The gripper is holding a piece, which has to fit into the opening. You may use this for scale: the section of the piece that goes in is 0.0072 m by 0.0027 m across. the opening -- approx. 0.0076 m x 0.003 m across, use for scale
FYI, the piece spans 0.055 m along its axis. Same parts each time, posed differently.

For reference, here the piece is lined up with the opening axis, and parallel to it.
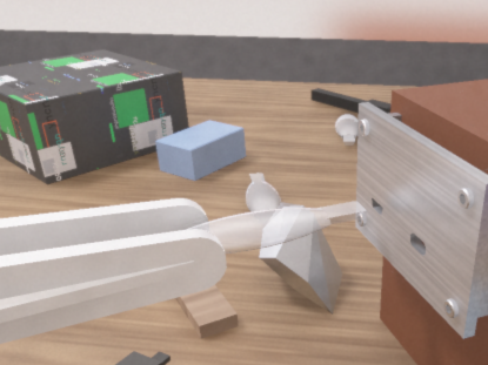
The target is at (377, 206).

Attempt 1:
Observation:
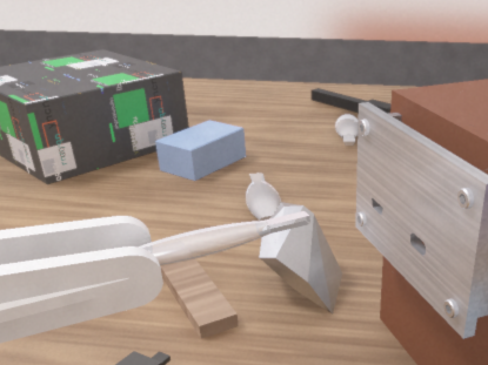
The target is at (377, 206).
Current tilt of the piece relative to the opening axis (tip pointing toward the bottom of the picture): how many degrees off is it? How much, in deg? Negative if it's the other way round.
-3

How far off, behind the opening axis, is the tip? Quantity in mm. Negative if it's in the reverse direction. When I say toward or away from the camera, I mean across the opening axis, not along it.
2.4
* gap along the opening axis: 20.9 mm

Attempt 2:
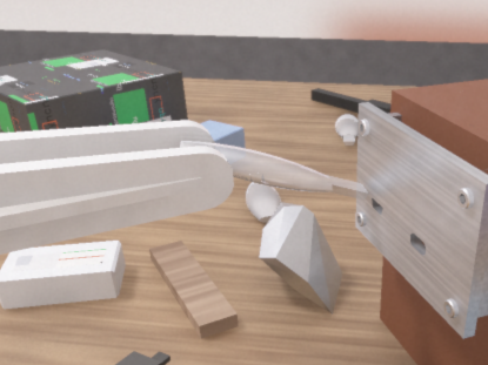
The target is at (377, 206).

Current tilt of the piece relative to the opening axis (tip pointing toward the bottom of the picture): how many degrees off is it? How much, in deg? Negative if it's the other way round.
21

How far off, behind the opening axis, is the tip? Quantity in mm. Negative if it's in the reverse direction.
4.4
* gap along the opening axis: 1.5 mm

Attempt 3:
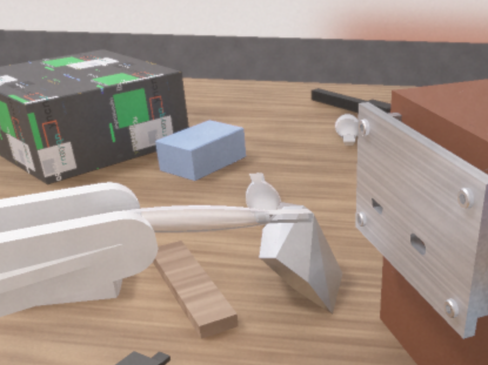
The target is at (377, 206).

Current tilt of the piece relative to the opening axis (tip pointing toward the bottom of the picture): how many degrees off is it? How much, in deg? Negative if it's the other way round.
9

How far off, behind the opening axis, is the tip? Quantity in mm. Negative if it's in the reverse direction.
-3.6
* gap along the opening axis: 22.0 mm

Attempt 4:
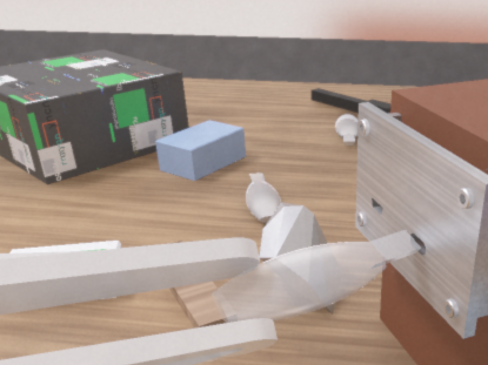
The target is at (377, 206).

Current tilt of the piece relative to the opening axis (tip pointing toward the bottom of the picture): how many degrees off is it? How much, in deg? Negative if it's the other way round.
-6

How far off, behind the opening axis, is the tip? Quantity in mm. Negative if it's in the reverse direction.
-19.6
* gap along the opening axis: 1.0 mm

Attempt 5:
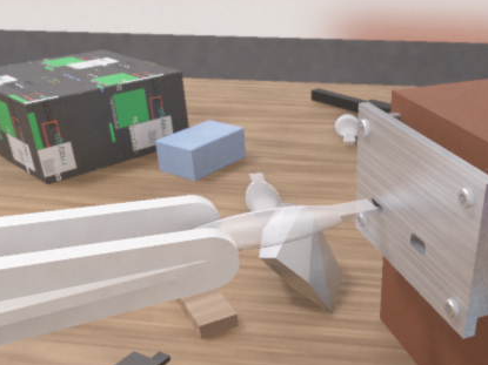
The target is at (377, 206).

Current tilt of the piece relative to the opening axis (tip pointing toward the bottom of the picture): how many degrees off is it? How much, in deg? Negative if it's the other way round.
0

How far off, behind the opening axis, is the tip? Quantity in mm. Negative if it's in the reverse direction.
-0.1
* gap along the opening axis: 1.6 mm

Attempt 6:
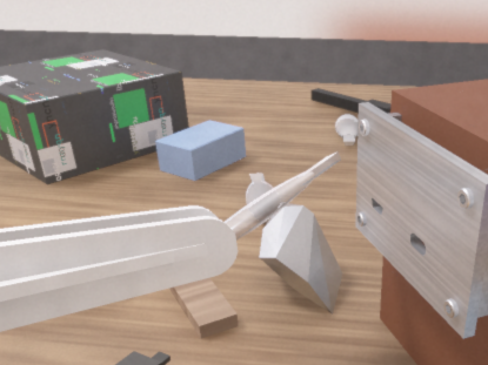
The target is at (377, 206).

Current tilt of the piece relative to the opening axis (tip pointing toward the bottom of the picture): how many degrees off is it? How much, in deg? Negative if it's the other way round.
-23

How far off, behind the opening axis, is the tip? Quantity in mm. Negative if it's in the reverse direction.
15.9
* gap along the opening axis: 4.3 mm

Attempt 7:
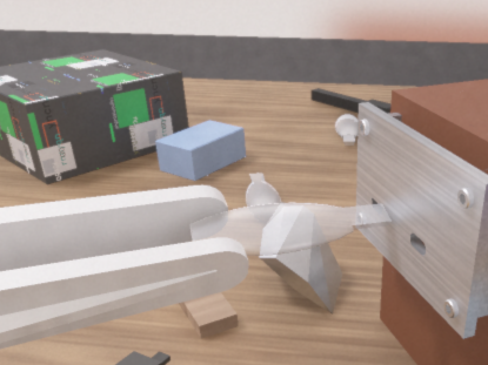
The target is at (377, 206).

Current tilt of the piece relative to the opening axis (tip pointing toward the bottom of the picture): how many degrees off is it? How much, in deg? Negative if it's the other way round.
4

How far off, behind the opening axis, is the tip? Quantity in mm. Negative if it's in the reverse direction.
-5.8
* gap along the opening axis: 0.4 mm
